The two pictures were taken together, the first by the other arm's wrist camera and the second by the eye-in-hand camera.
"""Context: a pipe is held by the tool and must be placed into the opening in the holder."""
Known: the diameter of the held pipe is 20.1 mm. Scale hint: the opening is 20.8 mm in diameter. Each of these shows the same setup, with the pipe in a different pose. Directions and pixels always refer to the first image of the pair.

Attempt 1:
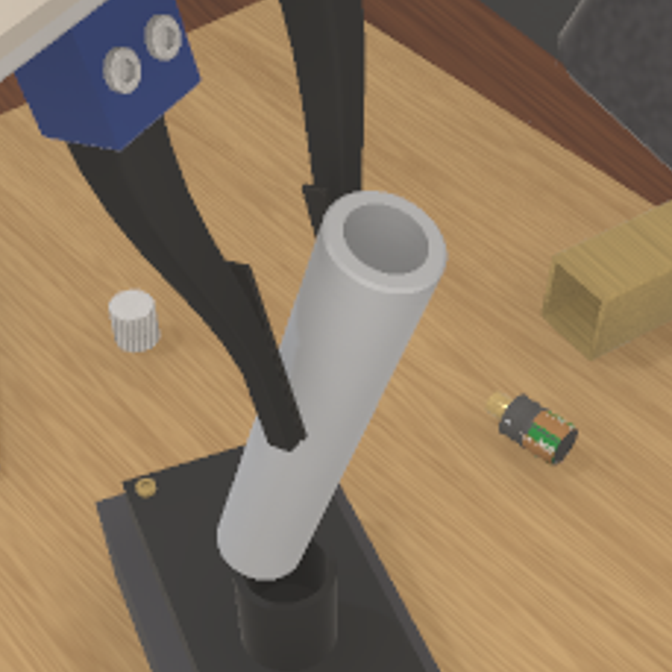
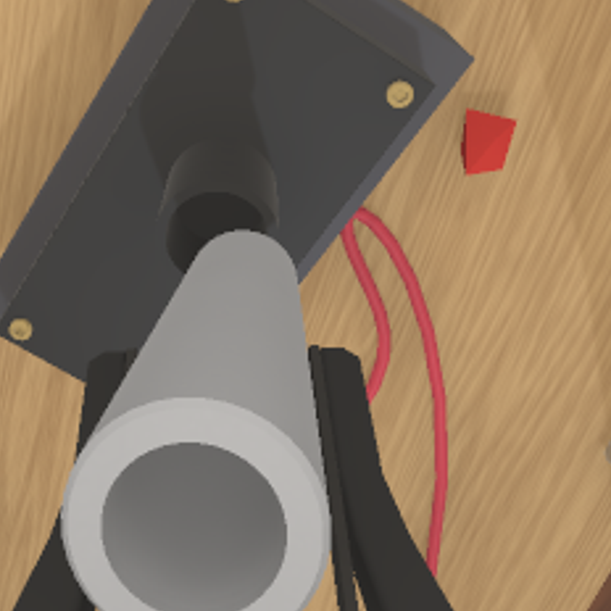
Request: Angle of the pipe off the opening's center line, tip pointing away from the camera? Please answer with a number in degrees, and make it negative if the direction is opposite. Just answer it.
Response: +10
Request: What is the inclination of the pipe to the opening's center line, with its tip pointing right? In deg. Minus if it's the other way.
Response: -14
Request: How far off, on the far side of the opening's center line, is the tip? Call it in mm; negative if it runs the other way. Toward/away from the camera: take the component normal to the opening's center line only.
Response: -2.7
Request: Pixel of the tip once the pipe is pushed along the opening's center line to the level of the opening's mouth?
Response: (264, 578)
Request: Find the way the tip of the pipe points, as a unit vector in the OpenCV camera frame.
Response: [-0.27, 0.41, 0.87]
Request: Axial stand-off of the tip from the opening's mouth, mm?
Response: 14.9 mm

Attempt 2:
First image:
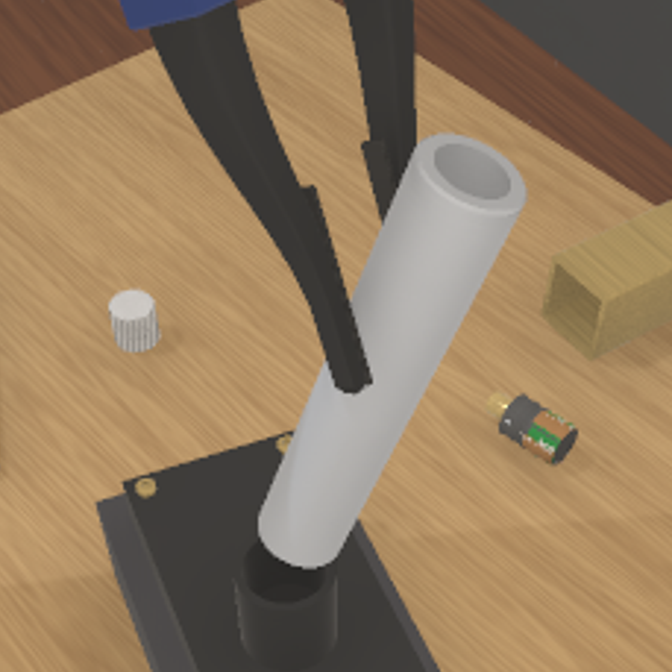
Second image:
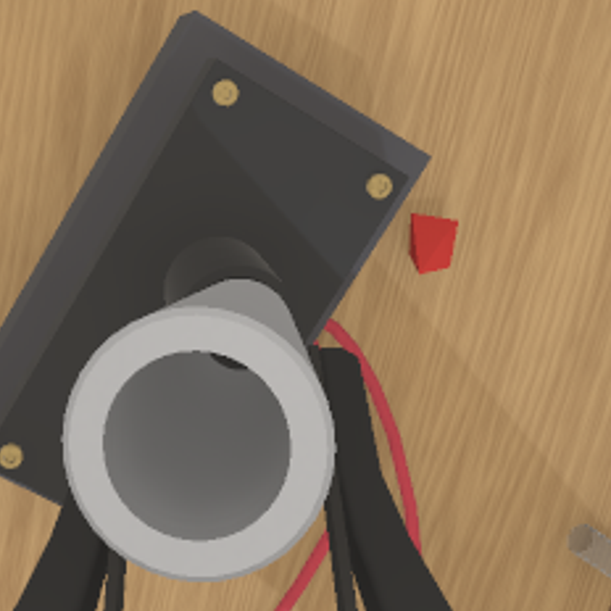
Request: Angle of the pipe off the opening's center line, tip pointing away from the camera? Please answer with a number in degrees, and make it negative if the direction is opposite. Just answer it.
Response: 0
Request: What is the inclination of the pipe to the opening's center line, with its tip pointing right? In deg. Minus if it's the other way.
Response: -18
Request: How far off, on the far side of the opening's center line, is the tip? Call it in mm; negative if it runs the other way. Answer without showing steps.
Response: -0.5
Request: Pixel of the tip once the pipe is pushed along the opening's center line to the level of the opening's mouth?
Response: (301, 568)
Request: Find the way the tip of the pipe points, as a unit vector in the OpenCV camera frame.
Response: [-0.33, 0.54, 0.77]
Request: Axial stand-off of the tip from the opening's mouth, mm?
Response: 14.2 mm

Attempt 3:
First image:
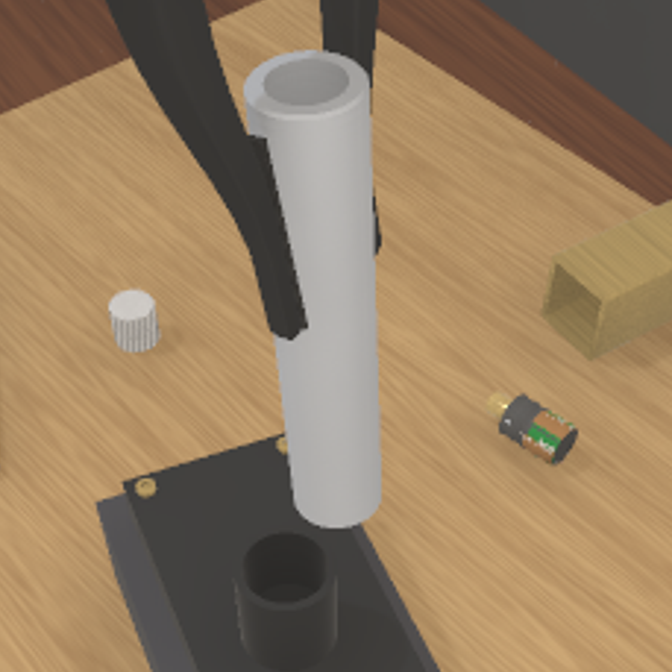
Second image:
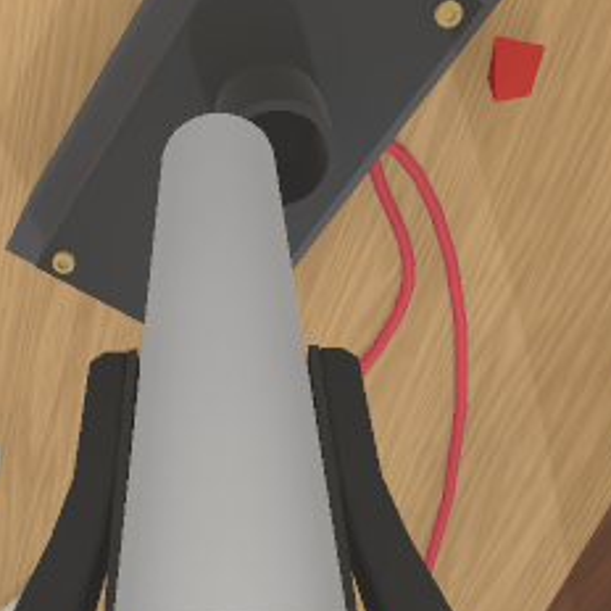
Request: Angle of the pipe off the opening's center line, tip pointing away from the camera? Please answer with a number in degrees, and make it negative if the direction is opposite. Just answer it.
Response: -2
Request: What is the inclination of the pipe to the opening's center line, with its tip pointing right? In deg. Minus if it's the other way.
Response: +3
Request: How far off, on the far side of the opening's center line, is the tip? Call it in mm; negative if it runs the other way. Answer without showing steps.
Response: +5.6
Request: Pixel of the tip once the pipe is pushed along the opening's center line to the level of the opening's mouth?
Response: (337, 547)
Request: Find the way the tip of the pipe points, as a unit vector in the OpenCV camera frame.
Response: [0.04, 0.58, 0.81]
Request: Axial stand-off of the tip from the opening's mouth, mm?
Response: 20.0 mm

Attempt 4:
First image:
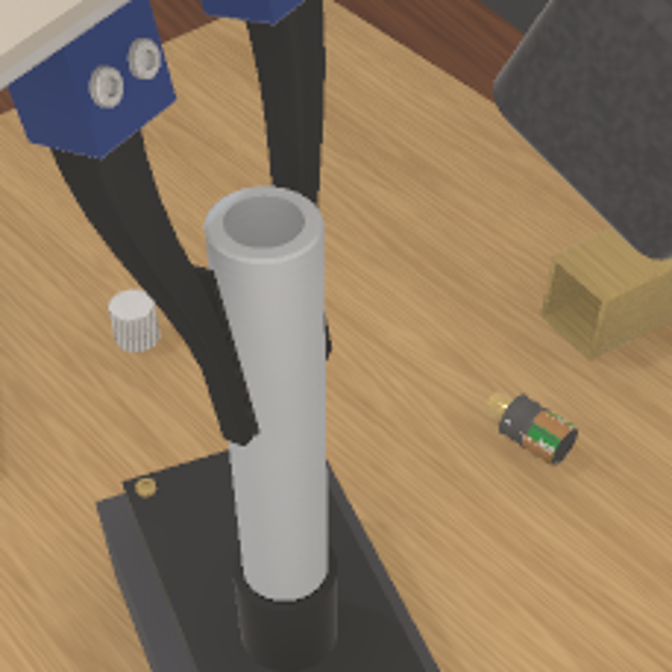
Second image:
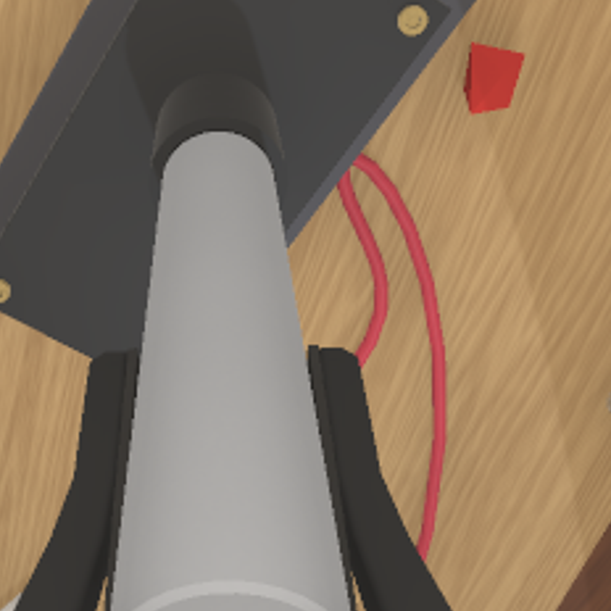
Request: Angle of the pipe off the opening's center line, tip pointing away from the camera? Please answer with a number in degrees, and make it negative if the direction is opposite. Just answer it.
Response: 0
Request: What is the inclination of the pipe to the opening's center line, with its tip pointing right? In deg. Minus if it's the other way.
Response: 0
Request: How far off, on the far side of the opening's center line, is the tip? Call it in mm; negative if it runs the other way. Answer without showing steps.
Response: 0.0
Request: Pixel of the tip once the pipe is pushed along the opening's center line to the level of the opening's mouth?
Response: (285, 567)
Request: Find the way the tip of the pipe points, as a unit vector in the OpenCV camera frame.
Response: [-0.02, 0.56, 0.83]
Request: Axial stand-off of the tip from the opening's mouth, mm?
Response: 0.5 mm

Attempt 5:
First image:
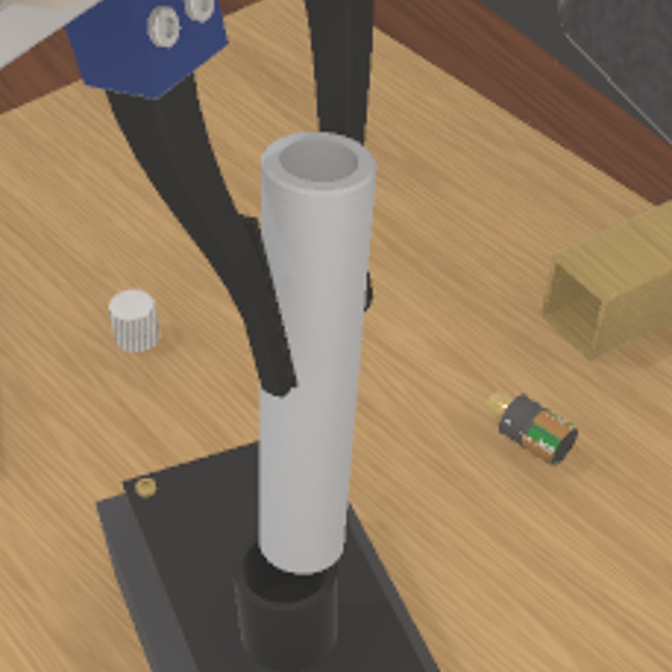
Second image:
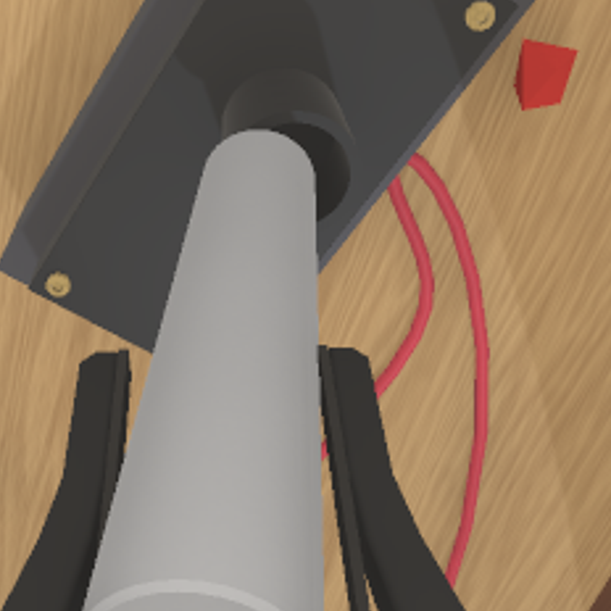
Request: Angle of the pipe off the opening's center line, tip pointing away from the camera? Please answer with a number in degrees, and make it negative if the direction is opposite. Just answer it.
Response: -5
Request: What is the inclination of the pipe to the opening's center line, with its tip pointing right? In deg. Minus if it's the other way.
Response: -3
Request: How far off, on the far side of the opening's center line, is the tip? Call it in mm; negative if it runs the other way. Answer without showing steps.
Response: +4.9
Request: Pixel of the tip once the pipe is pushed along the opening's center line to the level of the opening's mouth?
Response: (302, 550)
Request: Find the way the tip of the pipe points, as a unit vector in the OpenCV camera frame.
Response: [-0.07, 0.62, 0.78]
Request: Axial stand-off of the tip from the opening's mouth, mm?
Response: 3.3 mm

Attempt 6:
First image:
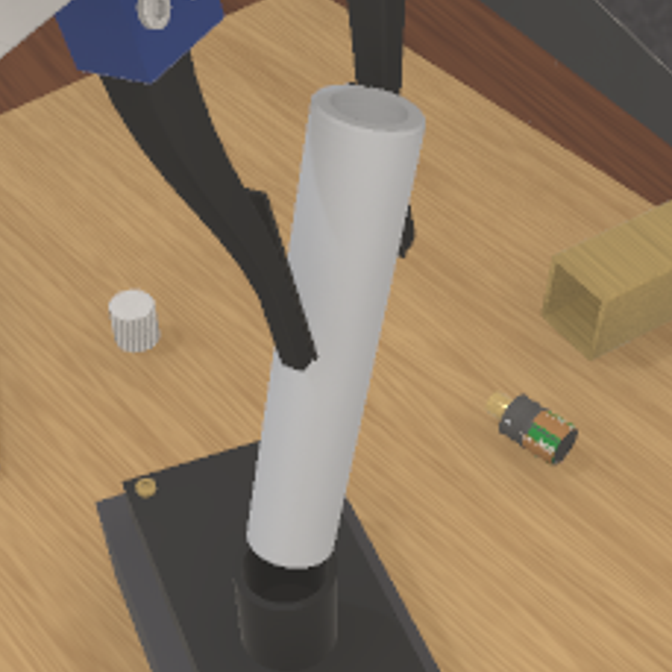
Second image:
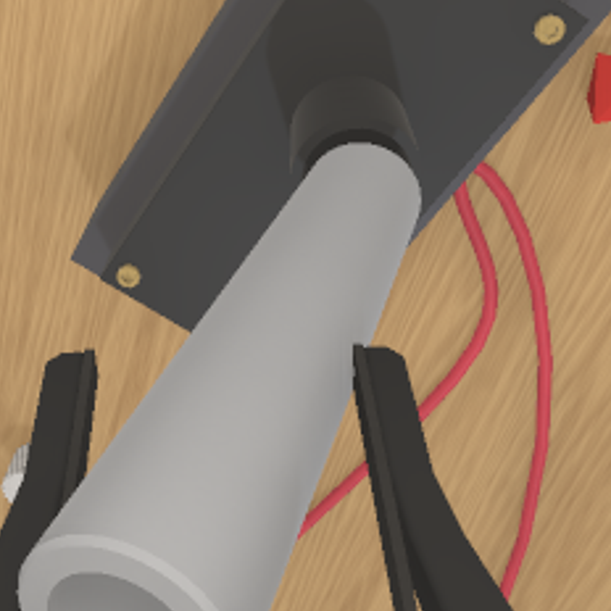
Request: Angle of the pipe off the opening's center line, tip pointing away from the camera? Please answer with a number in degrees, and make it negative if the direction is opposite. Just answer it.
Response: -11
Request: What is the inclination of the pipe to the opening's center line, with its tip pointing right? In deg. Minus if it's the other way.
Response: -10
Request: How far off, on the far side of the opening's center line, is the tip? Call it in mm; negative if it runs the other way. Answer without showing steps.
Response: -1.3
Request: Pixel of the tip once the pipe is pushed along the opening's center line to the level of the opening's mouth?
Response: (292, 571)
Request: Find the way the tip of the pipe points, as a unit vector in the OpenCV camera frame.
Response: [-0.18, 0.70, 0.69]
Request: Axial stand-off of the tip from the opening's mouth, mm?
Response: 13.0 mm
